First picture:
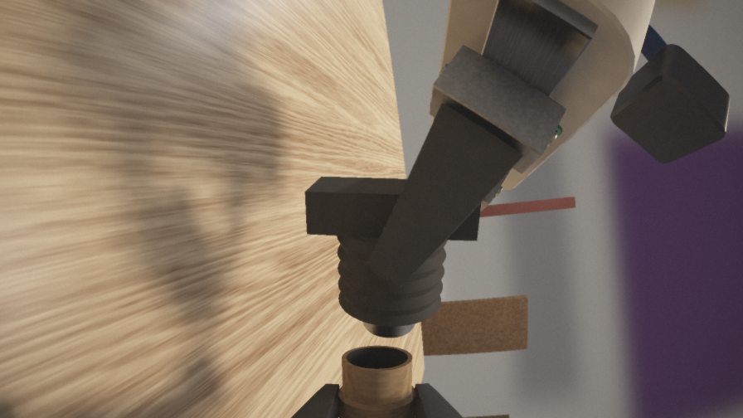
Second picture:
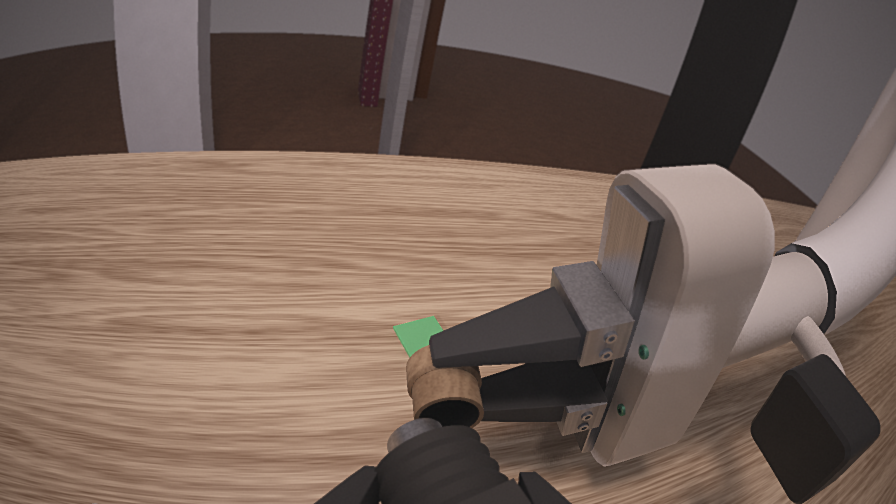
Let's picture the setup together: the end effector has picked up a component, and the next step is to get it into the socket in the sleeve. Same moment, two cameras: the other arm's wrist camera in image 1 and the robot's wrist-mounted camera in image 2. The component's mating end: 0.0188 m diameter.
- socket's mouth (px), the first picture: (377, 357)
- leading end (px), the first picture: (388, 323)
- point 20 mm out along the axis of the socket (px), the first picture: (377, 299)
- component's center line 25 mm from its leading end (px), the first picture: (391, 260)
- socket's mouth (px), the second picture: (449, 417)
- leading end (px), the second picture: (413, 436)
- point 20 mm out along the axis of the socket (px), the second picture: (456, 469)
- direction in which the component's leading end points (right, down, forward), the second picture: [-0.43, -0.48, 0.77]
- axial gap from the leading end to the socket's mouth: 8.5 mm
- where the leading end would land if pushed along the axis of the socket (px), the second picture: (412, 414)
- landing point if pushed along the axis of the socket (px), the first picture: (388, 345)

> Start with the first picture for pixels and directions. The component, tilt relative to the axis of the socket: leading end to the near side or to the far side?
far side

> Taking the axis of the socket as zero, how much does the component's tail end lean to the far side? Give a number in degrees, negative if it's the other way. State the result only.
-19

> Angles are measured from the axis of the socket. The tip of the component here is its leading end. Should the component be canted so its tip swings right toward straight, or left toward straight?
Right

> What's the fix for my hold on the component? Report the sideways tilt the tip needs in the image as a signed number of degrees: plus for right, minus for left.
2°

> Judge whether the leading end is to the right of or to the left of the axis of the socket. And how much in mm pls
4.0 mm right

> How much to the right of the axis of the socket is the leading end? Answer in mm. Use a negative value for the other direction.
+4.0

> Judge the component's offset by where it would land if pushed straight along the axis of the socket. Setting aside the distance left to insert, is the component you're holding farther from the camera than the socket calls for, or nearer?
Farther

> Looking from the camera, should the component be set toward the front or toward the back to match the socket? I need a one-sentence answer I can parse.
It should be set toward the front.

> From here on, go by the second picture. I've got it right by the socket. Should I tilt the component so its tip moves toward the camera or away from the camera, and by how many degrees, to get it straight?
Tip toward the camera, 2°

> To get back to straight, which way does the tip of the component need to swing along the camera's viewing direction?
Toward the camera
